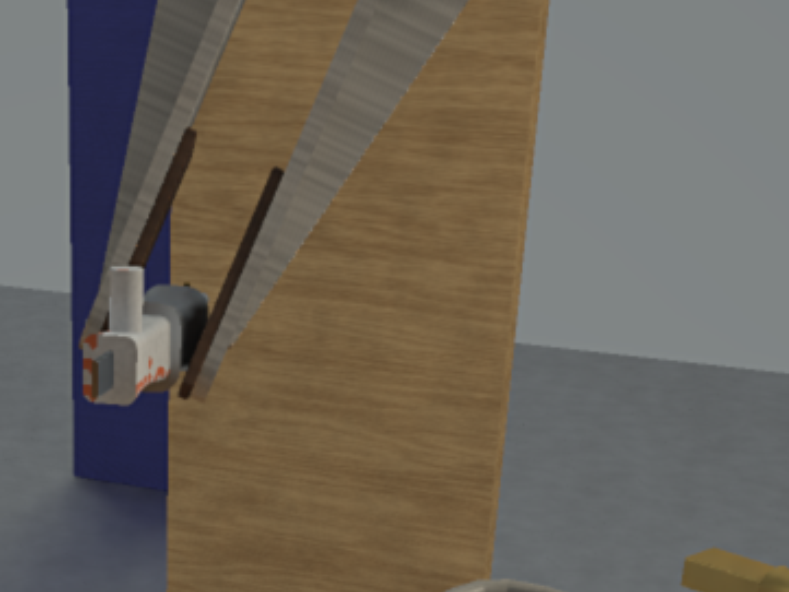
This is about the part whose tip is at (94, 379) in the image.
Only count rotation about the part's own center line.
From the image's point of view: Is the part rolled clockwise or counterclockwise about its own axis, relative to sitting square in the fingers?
counterclockwise

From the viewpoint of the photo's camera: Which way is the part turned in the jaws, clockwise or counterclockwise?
counterclockwise
